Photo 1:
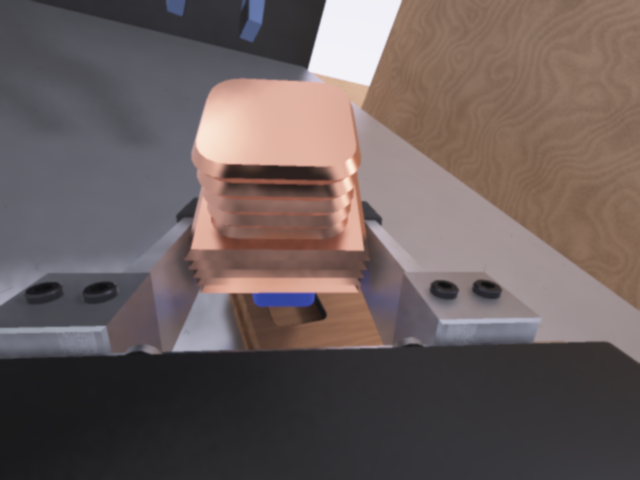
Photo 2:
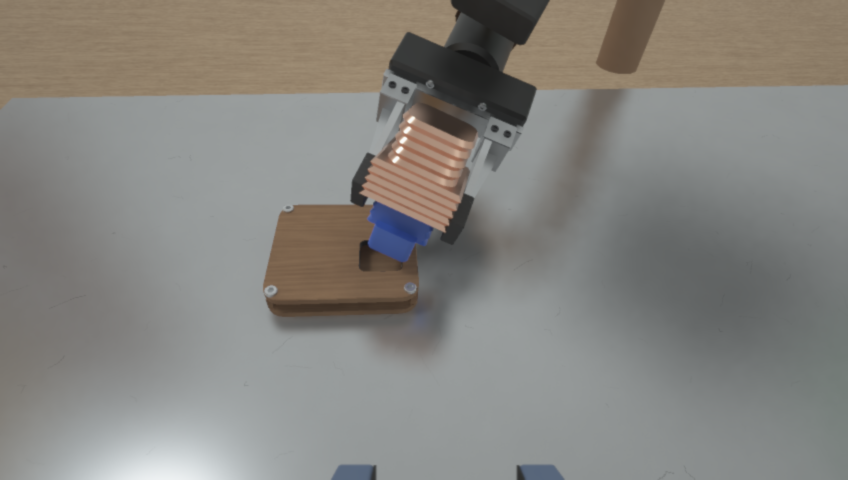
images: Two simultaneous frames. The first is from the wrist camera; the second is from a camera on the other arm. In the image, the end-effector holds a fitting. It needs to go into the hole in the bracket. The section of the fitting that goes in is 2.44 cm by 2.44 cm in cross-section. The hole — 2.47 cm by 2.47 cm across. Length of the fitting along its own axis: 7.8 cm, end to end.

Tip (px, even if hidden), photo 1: (284, 280)
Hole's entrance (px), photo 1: (293, 300)
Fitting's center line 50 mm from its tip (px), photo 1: (282, 200)
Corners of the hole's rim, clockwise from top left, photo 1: (259, 282), (307, 278), (328, 318), (276, 327)
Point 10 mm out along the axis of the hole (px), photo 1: (299, 285)
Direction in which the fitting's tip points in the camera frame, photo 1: [-0.07, 0.58, 0.81]
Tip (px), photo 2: (391, 245)
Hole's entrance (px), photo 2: (380, 254)
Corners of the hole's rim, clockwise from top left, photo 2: (360, 240), (400, 240), (402, 270), (359, 271)
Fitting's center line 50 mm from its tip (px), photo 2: (423, 170)
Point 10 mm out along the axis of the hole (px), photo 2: (380, 243)
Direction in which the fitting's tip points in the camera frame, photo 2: [-0.37, 0.78, 0.50]
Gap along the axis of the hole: 11 mm
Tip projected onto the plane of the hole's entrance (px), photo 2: (391, 257)
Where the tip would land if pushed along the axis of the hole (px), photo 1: (278, 298)
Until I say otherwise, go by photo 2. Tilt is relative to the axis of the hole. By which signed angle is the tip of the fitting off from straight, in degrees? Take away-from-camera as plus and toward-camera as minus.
-11°
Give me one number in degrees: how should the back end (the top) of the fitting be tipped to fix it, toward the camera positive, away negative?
+11°
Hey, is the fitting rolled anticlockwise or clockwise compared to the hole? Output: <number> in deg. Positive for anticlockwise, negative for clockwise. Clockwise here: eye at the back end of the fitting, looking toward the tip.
-19
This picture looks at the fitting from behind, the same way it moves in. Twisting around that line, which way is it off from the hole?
Clockwise.
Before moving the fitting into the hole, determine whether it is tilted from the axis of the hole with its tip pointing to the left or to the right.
Left
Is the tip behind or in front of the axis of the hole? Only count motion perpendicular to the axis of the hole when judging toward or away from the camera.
In front
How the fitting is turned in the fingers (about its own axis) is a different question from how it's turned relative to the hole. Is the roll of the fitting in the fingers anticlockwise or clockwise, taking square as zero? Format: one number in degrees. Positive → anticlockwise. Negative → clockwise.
-1
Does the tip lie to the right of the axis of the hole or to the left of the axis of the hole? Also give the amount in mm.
Right, 6 mm
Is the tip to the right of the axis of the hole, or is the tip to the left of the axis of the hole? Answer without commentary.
Right
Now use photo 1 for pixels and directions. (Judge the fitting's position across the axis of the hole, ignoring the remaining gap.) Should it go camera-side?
No.
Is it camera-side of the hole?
Yes.
